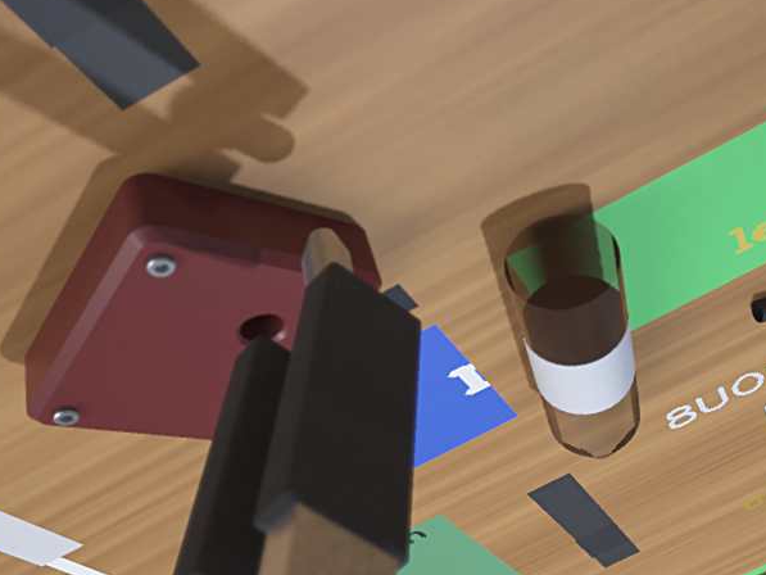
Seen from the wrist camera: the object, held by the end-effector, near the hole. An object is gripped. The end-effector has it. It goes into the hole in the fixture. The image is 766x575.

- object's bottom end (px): (321, 236)
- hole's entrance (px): (262, 331)
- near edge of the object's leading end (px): (320, 228)
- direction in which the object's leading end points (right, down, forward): [-0.22, -0.79, 0.57]
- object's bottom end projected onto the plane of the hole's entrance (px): (319, 228)
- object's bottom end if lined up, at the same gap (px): (264, 338)

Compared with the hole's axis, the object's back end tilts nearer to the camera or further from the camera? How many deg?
5° further

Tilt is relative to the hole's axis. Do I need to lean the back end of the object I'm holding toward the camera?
Yes.

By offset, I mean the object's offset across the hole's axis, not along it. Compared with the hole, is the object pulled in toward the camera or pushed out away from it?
Pulled in

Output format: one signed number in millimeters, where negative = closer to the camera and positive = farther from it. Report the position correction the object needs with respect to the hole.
20.8

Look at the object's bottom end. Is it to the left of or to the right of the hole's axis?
right

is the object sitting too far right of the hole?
yes

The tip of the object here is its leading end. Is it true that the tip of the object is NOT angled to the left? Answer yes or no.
yes

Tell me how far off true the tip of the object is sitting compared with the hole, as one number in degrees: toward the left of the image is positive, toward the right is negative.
-5°
